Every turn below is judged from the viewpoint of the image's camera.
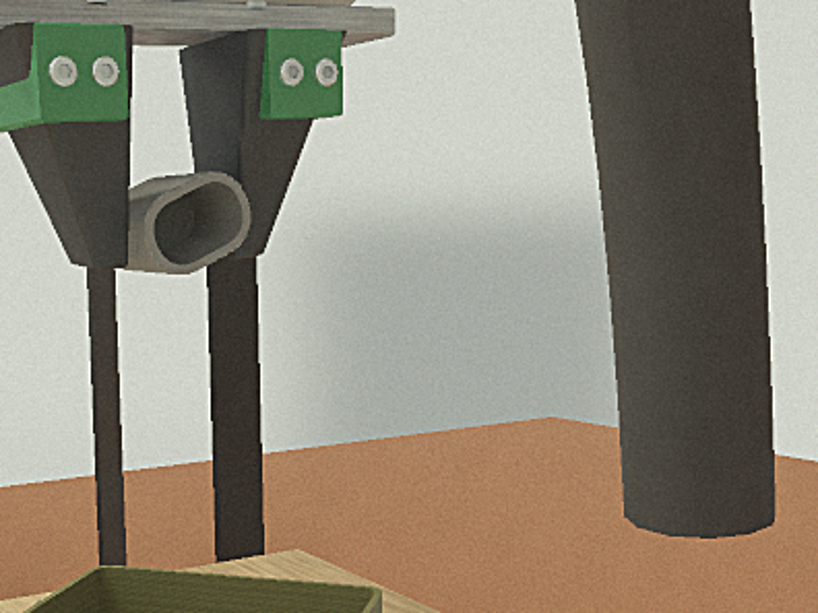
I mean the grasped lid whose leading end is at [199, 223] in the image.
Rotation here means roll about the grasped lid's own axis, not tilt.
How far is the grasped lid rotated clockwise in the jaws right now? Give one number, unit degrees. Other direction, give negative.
-22
